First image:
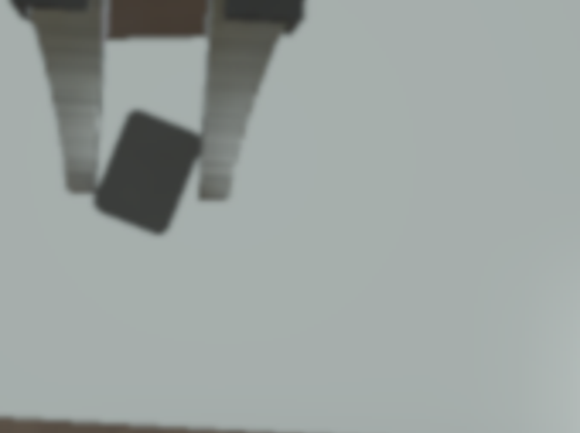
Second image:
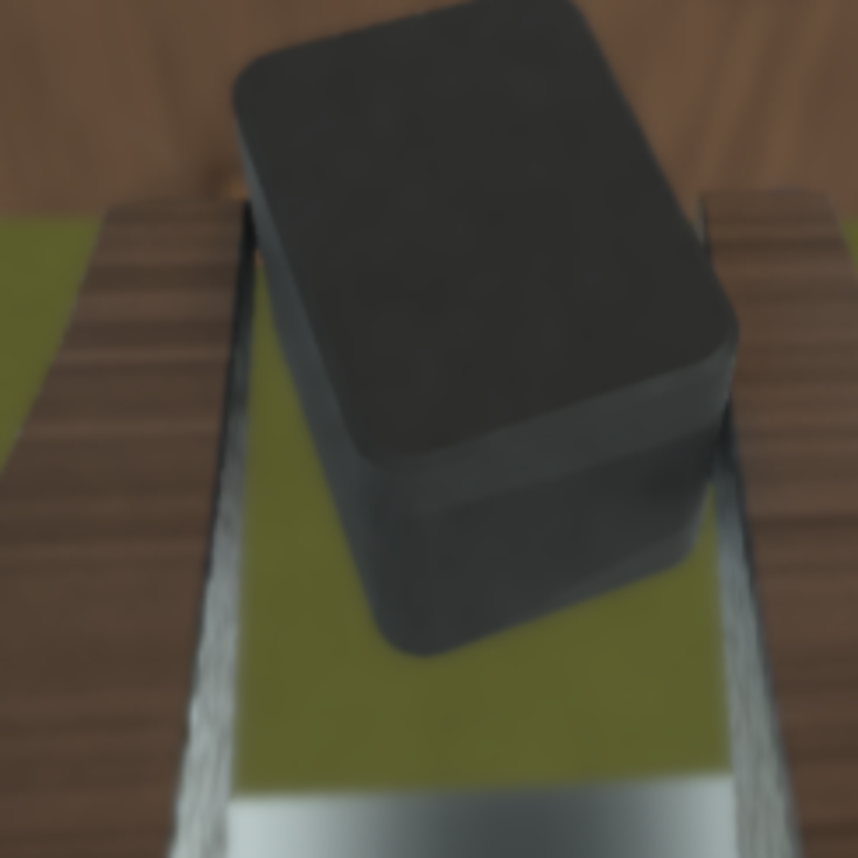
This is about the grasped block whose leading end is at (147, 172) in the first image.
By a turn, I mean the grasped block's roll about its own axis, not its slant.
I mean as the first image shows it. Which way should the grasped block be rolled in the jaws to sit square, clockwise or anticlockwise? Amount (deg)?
19 degrees anticlockwise
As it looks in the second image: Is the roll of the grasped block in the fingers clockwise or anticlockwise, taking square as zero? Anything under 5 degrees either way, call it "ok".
anticlockwise
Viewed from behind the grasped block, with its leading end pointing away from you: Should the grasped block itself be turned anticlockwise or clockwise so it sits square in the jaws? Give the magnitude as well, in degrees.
19 degrees clockwise
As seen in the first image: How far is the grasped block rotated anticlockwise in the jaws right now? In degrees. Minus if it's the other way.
-19
